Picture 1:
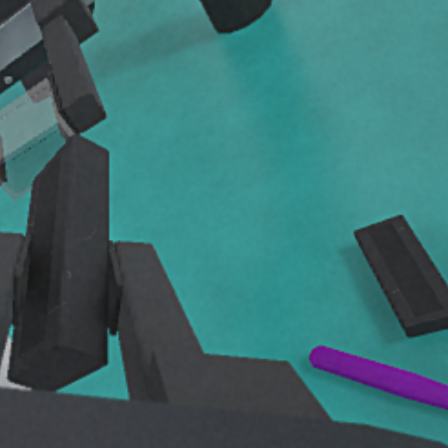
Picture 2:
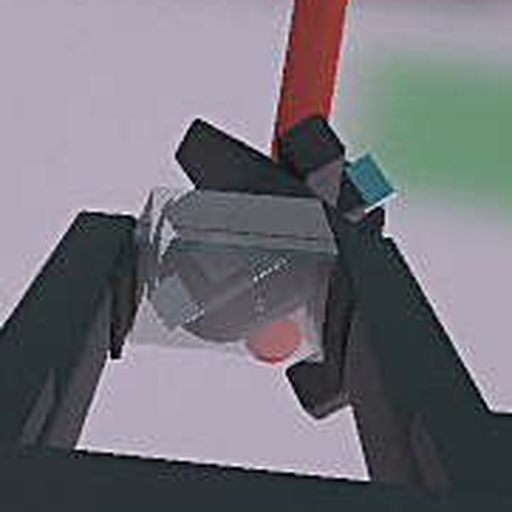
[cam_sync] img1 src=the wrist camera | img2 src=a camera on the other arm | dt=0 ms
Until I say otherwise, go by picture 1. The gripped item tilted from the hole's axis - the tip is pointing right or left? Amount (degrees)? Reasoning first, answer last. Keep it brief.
Tip at (69, 167)
50 mm back along its center line: (61, 273)
If it were straight, that would be at (94, 263)
The difference has a component of 34.0 px left
At about 3.1 px/mm, that's 34.0 / 3.1 = 11.0 mm
Its tail end leans asin(11.0 / 50) = 13° that way, so its tip points right
Final answer: Right, 13 degrees
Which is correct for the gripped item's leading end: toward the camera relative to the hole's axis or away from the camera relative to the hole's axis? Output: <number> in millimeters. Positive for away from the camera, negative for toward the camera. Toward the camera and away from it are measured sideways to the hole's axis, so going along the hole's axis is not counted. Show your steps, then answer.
Picture 1: tip at (69, 167), hole at (34, 164)
Picture 2: tip at (292, 228), hole at (231, 239)
Let g be the gap along the axis, d the offset away from picture 1's camera, and s the offset to the right in picture 1
s ≈ 13.3 mm
In picture 1 it looks 3.7 mm out along the axis: 0.62 g + 0.79 d - 0.04 s = 3.7
In picture 2 it looks 3.3 mm out along the axis: 0.33 g + 0.89 d + 0.32 s = 3.3
Solving: g = 15.5 mm, d = -6.8 mm
Final answer: -6.8
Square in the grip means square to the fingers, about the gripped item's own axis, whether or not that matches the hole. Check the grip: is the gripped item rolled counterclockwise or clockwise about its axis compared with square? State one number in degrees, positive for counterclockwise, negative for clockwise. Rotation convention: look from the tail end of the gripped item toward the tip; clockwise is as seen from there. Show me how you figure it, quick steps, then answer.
Across its tip, its midline runs from (52, 158) to (85, 175)
Square in the fingers, that would run from (49, 165) to (89, 168)
So it's rolled about 30° clockwise
Final answer: -30
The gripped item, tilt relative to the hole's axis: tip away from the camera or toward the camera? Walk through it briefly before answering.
If it were straight, the gripped item would be seen about 39° from end-on
It's seen about 43° from end-on
Its tail end leans 43 - 39 = 4° away from the camera, so its tip points toward the camera
Final answer: Toward
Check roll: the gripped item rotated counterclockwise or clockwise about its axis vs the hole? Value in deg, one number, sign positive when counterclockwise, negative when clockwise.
+25
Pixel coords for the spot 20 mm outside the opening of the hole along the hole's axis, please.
(40, 195)
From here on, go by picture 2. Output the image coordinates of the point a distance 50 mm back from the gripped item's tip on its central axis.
(245, 181)
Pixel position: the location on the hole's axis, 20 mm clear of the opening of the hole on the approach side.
(232, 214)
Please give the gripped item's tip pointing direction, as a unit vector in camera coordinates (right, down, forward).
[0.13, 0.32, -0.94]
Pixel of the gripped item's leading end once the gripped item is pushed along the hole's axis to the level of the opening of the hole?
(296, 249)
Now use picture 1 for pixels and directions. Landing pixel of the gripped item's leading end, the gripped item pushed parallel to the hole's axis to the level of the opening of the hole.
(63, 143)
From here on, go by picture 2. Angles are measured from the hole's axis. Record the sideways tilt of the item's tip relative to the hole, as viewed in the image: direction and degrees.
Right, 13°
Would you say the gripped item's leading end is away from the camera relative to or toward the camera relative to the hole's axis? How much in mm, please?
Away, 3.7 mm
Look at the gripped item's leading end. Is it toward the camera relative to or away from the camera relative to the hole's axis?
Away
